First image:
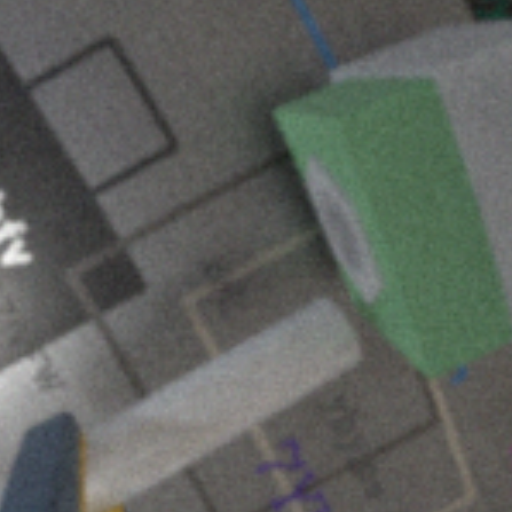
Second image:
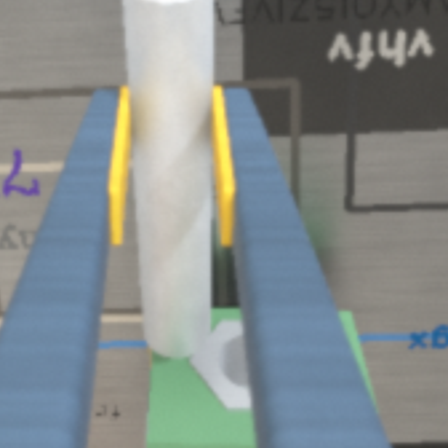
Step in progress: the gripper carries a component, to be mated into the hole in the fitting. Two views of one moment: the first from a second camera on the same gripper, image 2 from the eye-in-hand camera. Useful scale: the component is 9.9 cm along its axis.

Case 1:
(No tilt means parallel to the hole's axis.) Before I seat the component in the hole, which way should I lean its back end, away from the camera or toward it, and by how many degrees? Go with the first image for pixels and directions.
Away from the camera, by 10 degrees.

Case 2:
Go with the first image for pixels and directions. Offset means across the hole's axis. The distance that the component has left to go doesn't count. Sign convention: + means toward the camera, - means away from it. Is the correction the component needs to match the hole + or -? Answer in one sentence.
The correction is +.

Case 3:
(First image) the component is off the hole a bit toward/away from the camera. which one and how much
away, 8.6 mm

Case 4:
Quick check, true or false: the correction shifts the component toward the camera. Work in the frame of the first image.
True

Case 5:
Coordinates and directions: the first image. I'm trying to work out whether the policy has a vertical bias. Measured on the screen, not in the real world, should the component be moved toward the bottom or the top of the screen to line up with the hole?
Top

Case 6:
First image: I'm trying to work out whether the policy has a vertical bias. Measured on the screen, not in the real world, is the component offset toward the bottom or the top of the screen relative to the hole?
Bottom

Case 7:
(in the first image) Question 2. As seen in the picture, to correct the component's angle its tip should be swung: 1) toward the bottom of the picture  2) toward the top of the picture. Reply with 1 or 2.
1

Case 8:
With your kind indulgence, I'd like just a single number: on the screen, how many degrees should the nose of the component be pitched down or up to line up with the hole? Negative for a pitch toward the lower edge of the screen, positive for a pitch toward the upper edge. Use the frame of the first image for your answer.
-5°
